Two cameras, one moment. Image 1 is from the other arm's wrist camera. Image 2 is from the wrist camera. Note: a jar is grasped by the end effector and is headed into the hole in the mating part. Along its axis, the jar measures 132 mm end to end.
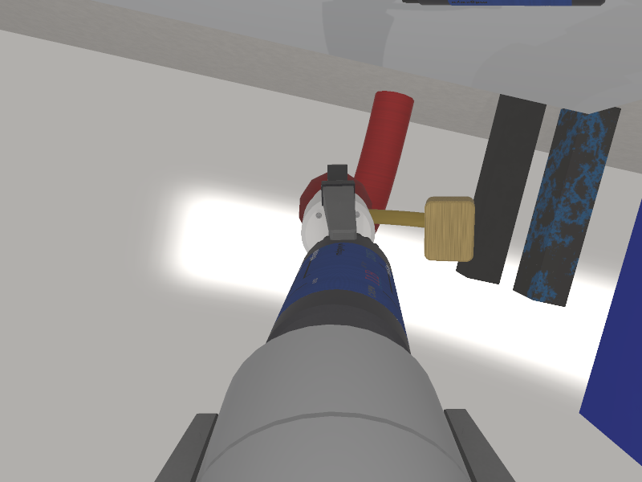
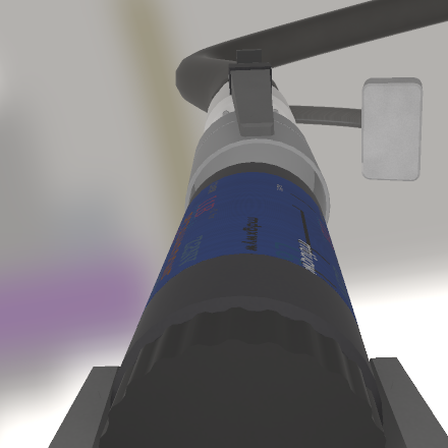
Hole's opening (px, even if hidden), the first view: [330, 421]
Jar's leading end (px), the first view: [335, 380]
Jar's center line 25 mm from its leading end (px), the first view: [338, 349]
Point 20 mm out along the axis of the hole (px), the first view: [329, 384]
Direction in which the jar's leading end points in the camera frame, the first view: [-0.09, 0.23, -0.97]
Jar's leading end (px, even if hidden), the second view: [254, 228]
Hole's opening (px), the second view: [257, 209]
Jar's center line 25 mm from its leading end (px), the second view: [252, 252]
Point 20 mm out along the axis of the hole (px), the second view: [259, 227]
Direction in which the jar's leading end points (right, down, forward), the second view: [0.05, -0.20, 0.98]
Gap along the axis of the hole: 25.9 mm
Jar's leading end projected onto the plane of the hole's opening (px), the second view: [251, 205]
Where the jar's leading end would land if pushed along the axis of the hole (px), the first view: [337, 428]
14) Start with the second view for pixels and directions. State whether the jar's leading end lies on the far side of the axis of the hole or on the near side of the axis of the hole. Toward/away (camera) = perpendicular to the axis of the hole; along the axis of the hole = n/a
Near side
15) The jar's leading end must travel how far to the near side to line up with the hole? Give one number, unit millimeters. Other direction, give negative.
-2.2
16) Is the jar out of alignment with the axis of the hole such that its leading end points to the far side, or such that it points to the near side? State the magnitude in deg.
5° to the far side
